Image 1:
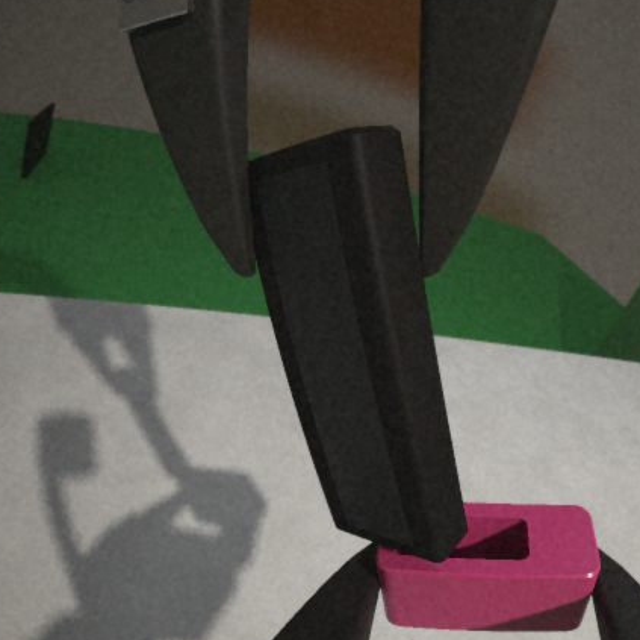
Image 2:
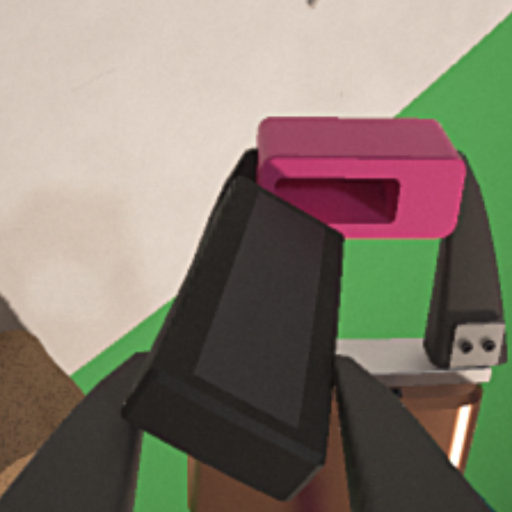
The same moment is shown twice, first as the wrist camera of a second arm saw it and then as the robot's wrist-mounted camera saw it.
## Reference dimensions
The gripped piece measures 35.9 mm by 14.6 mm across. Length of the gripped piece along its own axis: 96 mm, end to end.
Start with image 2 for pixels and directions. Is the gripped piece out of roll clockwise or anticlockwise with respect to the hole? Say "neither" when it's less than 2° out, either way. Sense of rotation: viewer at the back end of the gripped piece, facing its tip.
clockwise

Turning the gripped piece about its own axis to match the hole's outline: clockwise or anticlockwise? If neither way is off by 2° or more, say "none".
anticlockwise

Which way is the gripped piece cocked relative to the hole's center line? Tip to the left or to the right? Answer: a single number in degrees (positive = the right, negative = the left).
8

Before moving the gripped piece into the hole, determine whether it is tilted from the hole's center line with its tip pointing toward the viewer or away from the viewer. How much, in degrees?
8° away

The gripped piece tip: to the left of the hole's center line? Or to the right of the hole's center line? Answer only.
left

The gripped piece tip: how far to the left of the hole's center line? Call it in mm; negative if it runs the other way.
17

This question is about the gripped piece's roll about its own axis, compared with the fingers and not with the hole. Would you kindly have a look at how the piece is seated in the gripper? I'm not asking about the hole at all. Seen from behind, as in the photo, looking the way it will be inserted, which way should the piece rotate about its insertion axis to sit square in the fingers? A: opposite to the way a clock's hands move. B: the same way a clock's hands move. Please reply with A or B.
A

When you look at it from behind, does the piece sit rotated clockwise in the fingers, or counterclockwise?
clockwise

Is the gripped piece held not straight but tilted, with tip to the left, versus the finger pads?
no
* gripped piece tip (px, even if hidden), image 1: [400, 532]
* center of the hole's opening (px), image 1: [462, 536]
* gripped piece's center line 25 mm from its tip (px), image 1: [378, 453]
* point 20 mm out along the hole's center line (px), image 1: [463, 484]
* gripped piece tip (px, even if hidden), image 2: [281, 222]
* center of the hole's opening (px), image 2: [336, 201]
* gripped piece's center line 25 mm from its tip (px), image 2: [270, 262]
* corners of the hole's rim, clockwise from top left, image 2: [275, 176], [401, 178], [395, 224], [272, 223]
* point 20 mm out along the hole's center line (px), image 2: [345, 238]
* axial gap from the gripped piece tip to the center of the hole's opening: 5 mm
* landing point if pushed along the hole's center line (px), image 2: [280, 213]
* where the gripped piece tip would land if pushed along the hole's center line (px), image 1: [401, 545]

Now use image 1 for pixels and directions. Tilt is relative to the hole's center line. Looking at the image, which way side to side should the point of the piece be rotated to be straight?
Left

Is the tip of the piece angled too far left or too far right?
Too far right

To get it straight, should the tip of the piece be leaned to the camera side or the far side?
Lean it 8° to the far side.

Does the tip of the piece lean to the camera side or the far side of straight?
It leans to the camera side, by 8°.
